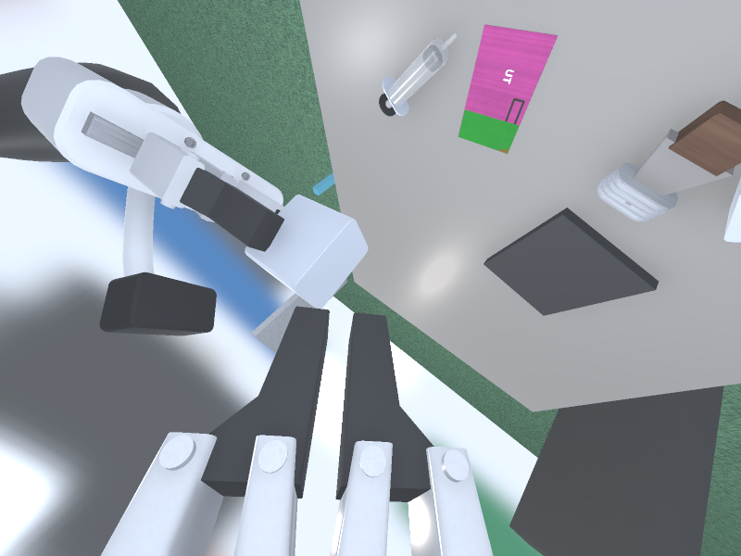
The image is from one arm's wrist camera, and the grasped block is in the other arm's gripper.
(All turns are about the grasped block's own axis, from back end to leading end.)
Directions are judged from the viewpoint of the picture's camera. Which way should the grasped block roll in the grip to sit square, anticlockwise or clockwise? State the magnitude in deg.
20 degrees anticlockwise
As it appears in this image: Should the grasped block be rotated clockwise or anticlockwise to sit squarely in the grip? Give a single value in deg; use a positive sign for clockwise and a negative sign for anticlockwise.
-20
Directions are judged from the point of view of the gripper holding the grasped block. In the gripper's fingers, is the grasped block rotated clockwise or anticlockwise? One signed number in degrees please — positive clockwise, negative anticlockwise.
-20
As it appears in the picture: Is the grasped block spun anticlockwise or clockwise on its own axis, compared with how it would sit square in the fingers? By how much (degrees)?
20 degrees clockwise
